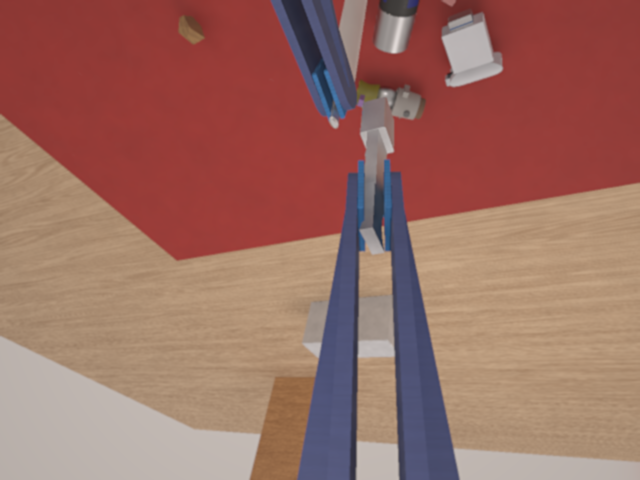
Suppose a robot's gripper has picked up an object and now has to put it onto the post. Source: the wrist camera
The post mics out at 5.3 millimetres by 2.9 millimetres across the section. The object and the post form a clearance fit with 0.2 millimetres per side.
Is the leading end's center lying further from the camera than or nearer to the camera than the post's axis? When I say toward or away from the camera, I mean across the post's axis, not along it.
Nearer
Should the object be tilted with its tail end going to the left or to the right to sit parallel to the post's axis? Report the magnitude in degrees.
Left, 1°
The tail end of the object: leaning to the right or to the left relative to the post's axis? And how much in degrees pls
Right, 1°
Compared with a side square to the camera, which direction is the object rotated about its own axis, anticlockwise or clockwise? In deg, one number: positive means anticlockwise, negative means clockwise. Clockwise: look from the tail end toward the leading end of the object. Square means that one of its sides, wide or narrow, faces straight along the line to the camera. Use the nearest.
19
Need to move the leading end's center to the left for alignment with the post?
Yes
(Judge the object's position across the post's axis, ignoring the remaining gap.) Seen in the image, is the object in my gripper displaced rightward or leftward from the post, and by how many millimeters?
Rightward, 15.1 mm
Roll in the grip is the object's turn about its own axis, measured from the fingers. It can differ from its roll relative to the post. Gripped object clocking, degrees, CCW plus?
+16°
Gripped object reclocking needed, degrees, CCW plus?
-16°
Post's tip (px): (333, 123)
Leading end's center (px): (378, 111)
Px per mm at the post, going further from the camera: 2.3
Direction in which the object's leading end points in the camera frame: [0.10, -0.79, 0.61]
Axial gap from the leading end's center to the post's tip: 1.6 mm
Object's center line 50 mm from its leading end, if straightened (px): (368, 222)
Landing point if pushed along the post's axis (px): (378, 109)
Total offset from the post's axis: 17.4 mm
